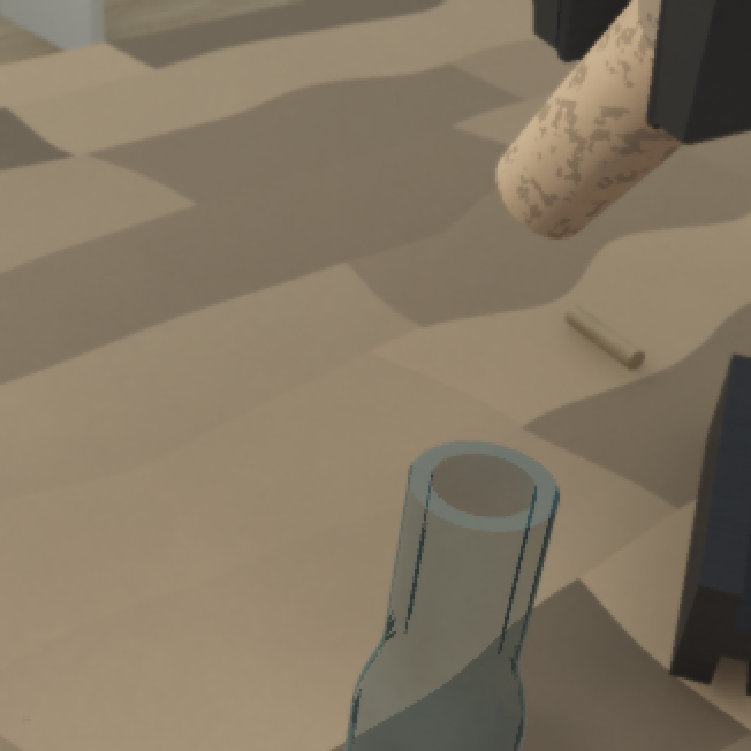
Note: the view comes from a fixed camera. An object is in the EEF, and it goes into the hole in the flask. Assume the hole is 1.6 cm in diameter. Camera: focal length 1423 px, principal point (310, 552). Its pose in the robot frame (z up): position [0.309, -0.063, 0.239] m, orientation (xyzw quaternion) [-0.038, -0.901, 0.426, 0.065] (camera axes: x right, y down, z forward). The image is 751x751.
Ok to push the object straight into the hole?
Not yet. Tilt the object's tail end 25.9 degrees to the left and 22.6 degrees away from the viewer, pivoting on its tip. Then guide it straight in.

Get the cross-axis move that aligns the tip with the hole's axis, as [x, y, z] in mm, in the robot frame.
[0.0, 0.0, 0.0]

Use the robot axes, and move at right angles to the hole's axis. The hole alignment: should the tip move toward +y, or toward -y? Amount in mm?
0 mm

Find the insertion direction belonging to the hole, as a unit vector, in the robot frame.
[0.00, 0.00, -1.00]

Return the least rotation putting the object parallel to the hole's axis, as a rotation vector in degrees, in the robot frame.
[29, 18, 0]

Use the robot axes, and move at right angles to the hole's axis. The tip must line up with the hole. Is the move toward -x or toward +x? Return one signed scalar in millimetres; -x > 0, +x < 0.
0
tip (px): (542, 192)
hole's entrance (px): (483, 484)
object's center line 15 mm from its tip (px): (612, 122)
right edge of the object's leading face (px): (586, 216)
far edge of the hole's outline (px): (489, 455)
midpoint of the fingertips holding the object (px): (659, 81)
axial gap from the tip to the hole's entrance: 47 mm
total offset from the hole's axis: 0 mm
